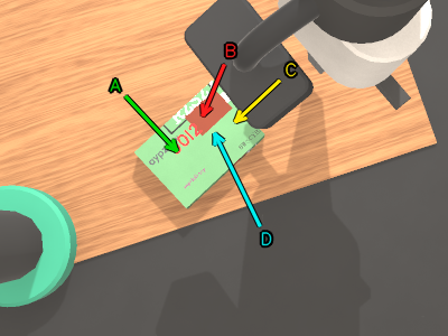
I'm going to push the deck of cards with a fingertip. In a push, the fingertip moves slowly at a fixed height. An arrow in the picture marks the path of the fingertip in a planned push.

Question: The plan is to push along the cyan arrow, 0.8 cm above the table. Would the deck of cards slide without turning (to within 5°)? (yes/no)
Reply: no

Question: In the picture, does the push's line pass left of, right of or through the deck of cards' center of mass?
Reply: Right of it

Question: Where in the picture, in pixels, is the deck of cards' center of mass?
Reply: (200, 145)

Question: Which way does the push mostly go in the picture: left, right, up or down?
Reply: up

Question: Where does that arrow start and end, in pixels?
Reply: From (259, 225) to (215, 134)
